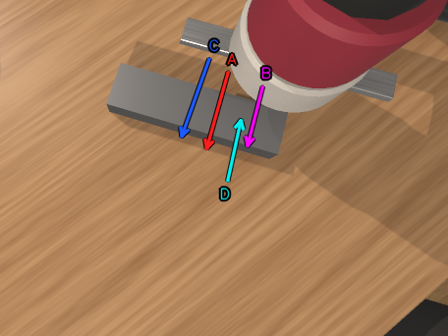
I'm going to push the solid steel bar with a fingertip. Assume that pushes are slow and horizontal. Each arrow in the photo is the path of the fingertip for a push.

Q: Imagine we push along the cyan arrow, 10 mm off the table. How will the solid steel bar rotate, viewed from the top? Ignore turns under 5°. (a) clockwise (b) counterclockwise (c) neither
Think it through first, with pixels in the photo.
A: The push goes from (227, 180) to (240, 120).
In the photo, it goes mostly up.
The center of mass is at (195, 111).
The push's line passes right of the center of mass.
Pushing up, right of the center of mass, turns it counterclockwise.
Answer: b
